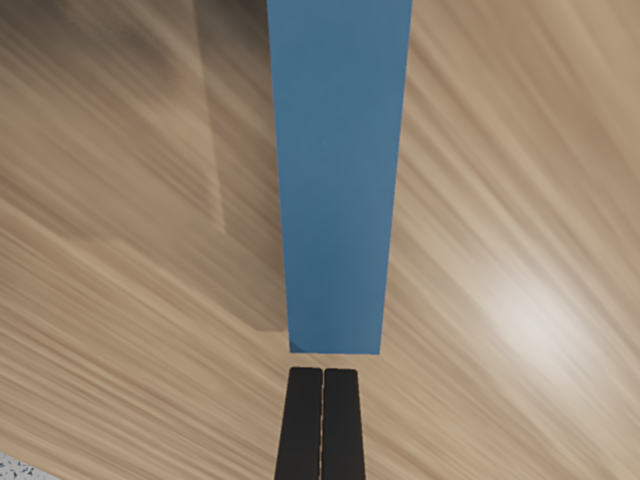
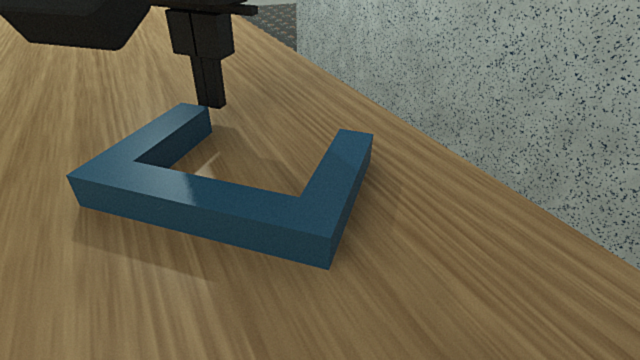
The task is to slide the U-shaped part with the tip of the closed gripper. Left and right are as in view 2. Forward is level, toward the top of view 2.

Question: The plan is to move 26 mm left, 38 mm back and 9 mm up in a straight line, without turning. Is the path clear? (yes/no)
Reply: no
